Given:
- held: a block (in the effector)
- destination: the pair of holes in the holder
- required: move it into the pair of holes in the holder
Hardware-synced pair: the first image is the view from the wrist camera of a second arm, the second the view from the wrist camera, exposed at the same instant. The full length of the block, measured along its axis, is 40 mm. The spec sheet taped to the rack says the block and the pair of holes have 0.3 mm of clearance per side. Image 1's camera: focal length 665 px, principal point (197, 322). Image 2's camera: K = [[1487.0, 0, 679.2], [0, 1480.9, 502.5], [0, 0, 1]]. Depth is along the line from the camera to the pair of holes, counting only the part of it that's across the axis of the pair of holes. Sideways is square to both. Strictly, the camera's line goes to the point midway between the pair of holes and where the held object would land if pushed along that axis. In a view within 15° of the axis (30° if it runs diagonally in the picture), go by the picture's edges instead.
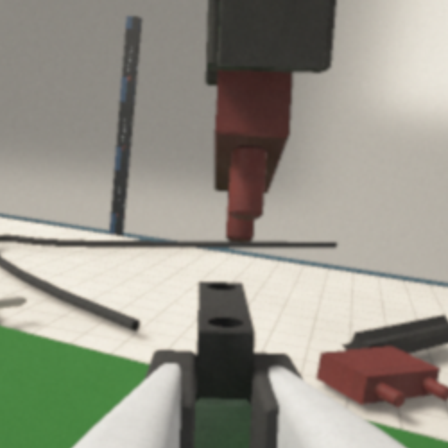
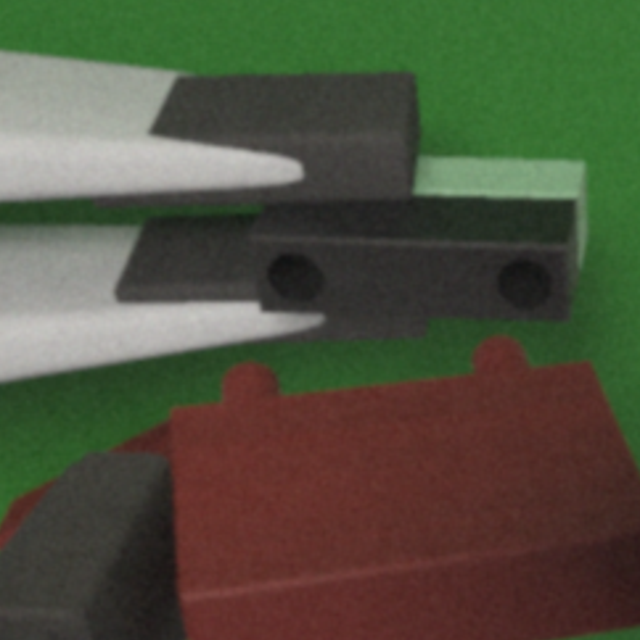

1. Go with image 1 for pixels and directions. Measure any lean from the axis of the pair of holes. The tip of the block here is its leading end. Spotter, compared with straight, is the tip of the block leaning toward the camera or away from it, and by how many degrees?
Toward the camera, 19°
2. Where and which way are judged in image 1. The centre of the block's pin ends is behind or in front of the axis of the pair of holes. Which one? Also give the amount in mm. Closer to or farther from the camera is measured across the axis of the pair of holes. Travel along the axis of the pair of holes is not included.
In front, 1 mm
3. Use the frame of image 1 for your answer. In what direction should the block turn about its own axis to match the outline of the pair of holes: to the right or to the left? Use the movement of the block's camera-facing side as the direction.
Right
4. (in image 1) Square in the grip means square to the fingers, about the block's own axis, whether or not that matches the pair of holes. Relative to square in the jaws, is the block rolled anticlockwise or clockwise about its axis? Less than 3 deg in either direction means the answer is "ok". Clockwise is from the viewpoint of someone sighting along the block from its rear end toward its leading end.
ok
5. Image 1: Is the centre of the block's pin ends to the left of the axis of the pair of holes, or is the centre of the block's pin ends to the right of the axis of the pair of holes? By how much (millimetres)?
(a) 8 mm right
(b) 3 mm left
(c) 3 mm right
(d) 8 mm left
c
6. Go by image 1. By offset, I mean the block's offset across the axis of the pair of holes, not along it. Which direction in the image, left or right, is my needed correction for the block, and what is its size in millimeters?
Left, 3 mm
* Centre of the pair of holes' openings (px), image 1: (223, 302)
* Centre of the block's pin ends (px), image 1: (242, 230)
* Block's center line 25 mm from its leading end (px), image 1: (249, 96)
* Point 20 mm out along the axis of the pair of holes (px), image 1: (227, 198)
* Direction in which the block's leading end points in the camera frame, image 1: [-0.06, 1.00, -0.02]
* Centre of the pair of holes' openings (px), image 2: (410, 281)
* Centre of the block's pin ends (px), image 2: (376, 369)
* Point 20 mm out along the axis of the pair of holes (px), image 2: (374, 374)
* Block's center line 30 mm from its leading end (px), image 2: (419, 544)
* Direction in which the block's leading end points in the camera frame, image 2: [-0.28, -0.60, 0.75]
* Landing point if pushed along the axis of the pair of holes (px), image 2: (401, 303)
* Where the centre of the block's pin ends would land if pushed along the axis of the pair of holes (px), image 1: (238, 304)
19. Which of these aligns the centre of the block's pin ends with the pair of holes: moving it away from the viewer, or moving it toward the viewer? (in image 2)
Toward
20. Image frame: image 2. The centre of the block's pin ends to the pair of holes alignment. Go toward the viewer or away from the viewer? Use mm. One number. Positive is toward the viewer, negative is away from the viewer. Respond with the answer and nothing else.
3
